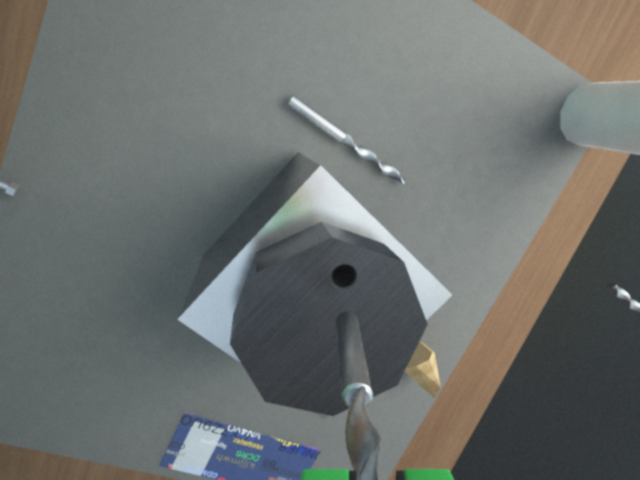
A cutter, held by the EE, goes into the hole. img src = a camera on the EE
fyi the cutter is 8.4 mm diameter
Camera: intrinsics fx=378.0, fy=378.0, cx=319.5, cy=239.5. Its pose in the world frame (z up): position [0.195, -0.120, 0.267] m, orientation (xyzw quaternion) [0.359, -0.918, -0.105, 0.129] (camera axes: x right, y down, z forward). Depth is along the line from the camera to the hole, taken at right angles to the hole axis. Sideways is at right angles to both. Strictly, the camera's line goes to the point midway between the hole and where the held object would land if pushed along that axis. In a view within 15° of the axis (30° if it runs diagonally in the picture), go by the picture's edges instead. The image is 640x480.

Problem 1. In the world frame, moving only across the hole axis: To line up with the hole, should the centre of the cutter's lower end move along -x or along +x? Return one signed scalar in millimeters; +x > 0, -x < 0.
5.1
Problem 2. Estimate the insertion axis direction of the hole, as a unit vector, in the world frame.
[0.00, 0.00, -1.00]
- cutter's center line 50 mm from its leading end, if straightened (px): (390, 413)
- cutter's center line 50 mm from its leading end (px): (359, 412)
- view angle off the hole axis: 26°
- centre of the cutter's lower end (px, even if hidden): (346, 320)
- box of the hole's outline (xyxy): [332, 265, 355, 288]
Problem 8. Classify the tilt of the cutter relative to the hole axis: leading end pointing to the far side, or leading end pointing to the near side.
far side
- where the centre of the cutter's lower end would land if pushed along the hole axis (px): (336, 299)
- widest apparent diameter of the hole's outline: 24 px
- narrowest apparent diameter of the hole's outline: 22 px
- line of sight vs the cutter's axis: 28°
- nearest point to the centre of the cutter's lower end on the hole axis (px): (354, 295)
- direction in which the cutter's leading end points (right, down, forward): [0.00, -0.27, 0.96]
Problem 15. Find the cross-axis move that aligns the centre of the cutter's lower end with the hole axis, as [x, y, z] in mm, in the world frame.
[5.1, -9.5, 0.0]
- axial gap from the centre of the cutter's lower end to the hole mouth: 18.3 mm
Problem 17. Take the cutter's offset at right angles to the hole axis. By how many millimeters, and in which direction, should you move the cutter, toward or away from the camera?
8.0 mm toward the camera
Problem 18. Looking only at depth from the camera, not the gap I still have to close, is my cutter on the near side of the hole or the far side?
It's on the far side.
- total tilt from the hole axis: 9°
